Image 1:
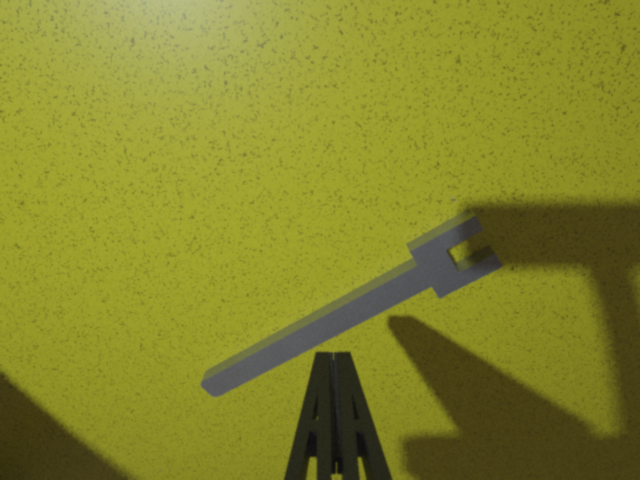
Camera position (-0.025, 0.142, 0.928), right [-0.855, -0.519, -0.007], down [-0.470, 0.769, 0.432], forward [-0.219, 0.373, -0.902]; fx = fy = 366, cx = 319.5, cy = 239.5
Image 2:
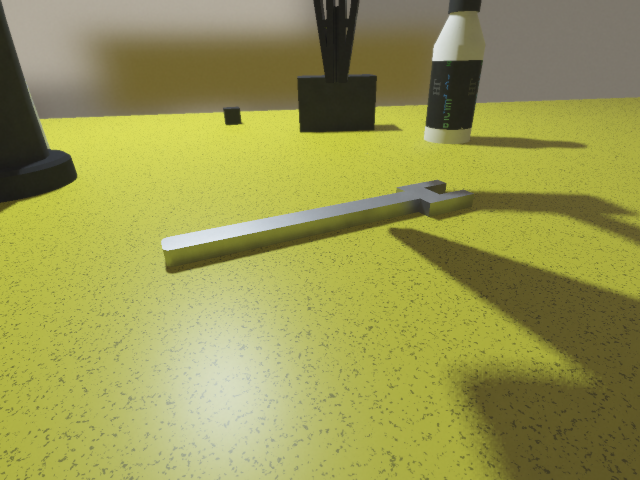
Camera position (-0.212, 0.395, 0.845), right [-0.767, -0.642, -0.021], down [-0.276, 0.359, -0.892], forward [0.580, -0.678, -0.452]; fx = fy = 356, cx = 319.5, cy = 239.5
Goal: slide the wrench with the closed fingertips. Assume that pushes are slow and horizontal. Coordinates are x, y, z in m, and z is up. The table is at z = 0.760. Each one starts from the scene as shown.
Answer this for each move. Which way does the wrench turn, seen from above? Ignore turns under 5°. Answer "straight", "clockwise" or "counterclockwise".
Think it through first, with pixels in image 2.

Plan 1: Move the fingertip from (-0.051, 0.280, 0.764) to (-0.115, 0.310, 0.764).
Center of mass: (345, 215)
Path: (238, 216) to (278, 275)
Looking along the push, its line passes 0.056 m right of the center of mass.
Pushing on the right turns it counterclockwise.
Answer: counterclockwise

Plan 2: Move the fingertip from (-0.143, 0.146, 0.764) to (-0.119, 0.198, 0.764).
Center of mass: (345, 215)
Path: (478, 187) to (410, 201)
The line of the push goes through the center of mass.
That leaves almost no lever to turn it.
Answer: straight

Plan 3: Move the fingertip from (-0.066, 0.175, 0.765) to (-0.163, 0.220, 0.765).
Center of mass: (345, 215)
Path: (361, 177) to (468, 231)
Looking along the push, its line passes 0.045 m left of the center of mass.
Pushing on the left turns it clockwise.
Answer: clockwise

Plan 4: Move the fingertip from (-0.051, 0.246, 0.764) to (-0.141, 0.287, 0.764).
Center of mass: (345, 215)
Path: (280, 200) to (359, 273)
Looking along the push, its line passes 0.025 m right of the center of mass.
Pushing on the right turns it counterclockwise.
Answer: counterclockwise

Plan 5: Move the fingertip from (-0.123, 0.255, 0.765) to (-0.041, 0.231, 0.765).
Center of mass: (345, 215)
Path: (366, 234) to (285, 190)
Looking along the push, its line passes 0.007 m left of the center of mass.
Pushing on the left turns it clockwise.
Answer: clockwise

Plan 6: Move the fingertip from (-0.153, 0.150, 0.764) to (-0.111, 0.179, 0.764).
Center of mass: (345, 215)
Path: (490, 191) to (412, 190)
Looking along the push, its line passes 0.045 m right of the center of mass.
Pushing on the right turns it counterclockwise.
Answer: counterclockwise

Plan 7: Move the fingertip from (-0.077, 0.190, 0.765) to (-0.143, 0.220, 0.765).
Center of mass: (345, 215)
Path: (362, 185) to (431, 221)
Looking along the push, its line passes 0.037 m left of the center of mass.
Pushing on the left turns it clockwise.
Answer: clockwise

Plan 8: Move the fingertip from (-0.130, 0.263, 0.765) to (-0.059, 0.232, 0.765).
Center of mass: (345, 215)
Path: (369, 244) to (304, 196)
Looking along the push, its line passes 0.008 m left of the center of mass.
Pushing on the left turns it clockwise.
Answer: clockwise
